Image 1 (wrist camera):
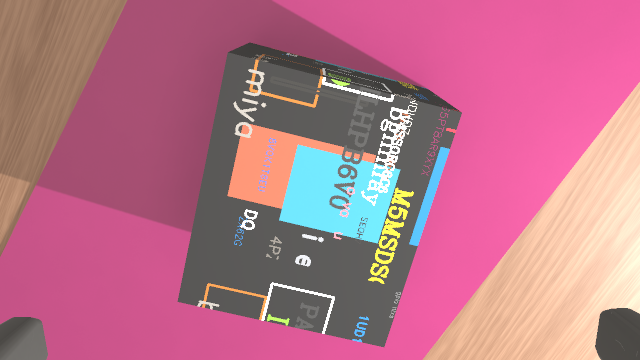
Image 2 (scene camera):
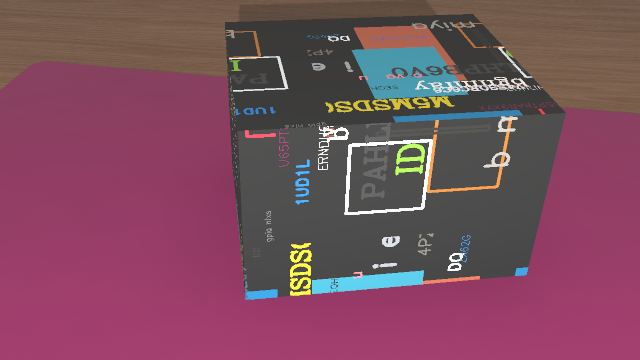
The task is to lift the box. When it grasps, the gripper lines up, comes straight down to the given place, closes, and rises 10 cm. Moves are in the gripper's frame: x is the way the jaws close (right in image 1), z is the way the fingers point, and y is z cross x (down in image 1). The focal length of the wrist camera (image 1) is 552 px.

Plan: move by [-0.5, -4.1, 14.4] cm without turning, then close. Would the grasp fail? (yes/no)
yes

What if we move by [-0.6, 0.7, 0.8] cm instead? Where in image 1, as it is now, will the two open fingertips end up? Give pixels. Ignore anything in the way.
[38, 345] and [543, 338]

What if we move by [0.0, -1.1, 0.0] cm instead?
[35, 286] and [605, 277]
